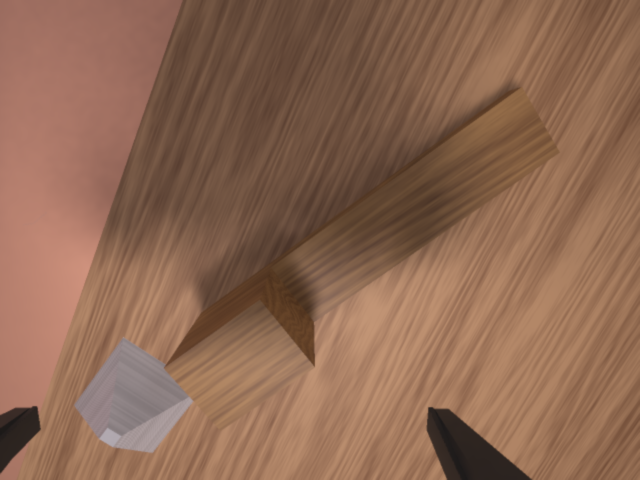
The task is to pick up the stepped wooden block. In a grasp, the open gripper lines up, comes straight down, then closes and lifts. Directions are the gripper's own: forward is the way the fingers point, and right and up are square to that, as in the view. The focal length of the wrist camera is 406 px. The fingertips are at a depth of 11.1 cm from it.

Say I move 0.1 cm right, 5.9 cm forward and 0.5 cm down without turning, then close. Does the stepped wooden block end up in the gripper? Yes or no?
Yes

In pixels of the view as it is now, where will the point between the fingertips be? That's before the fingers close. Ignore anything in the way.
[263, 337]

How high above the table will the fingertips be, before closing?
2.5 cm

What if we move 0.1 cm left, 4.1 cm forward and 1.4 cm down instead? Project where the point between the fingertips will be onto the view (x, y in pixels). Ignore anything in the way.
[254, 380]

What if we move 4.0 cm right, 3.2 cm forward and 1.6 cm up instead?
[367, 317]

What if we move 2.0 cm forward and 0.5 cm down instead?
[247, 392]
